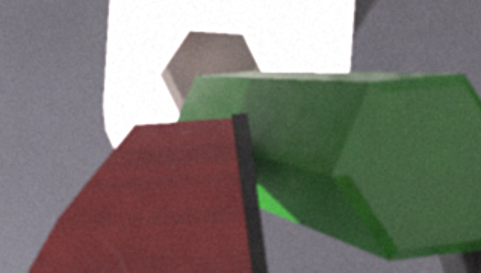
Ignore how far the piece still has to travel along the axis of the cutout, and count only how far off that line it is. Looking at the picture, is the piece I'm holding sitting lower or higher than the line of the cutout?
lower

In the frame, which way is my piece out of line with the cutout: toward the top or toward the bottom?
bottom

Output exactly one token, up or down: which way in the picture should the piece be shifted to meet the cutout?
up

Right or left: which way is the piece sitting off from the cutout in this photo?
right

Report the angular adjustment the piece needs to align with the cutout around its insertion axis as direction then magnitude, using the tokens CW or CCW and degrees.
CW 7

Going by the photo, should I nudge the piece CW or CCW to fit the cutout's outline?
Nudge it 7° CW.

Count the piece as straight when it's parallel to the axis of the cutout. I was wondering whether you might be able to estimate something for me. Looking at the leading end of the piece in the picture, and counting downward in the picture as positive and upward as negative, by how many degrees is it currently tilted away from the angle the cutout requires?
+10°

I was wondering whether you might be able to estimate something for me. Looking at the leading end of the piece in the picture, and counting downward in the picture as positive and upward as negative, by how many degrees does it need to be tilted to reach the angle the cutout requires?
-10°

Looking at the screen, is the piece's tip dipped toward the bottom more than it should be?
Yes

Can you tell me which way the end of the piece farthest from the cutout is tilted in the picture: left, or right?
Right

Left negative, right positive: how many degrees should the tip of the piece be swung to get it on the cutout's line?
13°
